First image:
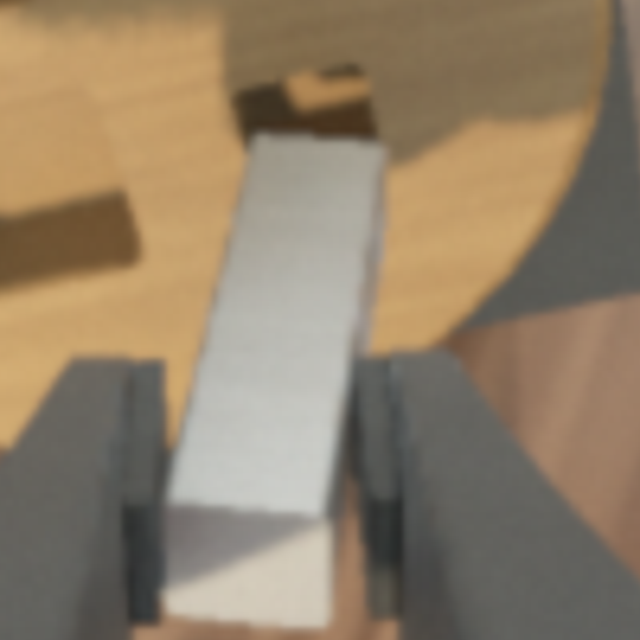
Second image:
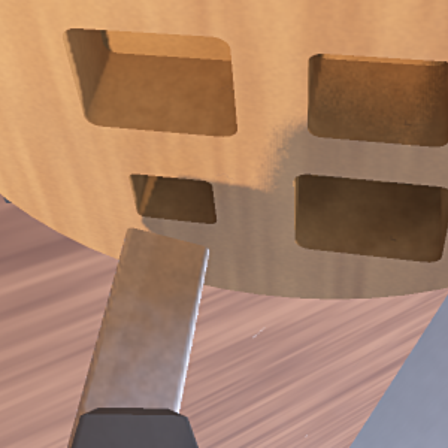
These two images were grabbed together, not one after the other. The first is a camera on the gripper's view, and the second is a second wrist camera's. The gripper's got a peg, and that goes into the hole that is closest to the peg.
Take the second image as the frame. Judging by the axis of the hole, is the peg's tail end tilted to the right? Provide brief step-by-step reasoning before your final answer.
Tip at (162,262)
10 mm back along its center line: (147,330)
If it were straight, that would be at (149,339)
The difference has a component of 3.5 px to the left
At about 8.53 px/mm, that's 3.5 / 8.53 = 0.4 mm
Its tail end leans asin(0.4 / 10) = 2° that way, so its tip points to the right
Answer: No
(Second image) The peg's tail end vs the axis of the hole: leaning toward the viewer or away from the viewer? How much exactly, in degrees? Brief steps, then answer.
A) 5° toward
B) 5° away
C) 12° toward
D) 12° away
If it were straight, the peg would be seen about 64° from end-on
It's seen about 52° from end-on
Its tail end leans 64 - 52 = 12° toward the viewer, so its tip points away from the viewer
Answer: C
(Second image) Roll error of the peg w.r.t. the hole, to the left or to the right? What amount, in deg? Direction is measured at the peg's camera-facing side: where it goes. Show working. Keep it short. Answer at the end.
Across its tip, its midline runs from (122,252) to (203,273)
Matched to the hole, that would run from (122,257) to (204,268)
So it's rolled about 12° to the right
Answer: Right, 12°
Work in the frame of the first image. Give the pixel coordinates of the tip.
(318,195)
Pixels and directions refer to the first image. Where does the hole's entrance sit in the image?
(308,133)
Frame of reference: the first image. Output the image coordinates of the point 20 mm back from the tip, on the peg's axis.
(284,369)
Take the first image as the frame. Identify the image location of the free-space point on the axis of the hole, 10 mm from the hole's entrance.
(319,203)
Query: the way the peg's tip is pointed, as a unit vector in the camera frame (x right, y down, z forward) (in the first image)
[0.17, -0.69, 0.70]
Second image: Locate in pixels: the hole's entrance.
(173,199)
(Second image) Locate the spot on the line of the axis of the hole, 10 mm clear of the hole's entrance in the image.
(160,269)
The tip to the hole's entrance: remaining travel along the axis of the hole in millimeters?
9.1 mm
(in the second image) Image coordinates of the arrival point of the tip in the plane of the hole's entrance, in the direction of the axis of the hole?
(174,199)
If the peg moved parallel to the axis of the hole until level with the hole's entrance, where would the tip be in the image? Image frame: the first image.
(308,132)
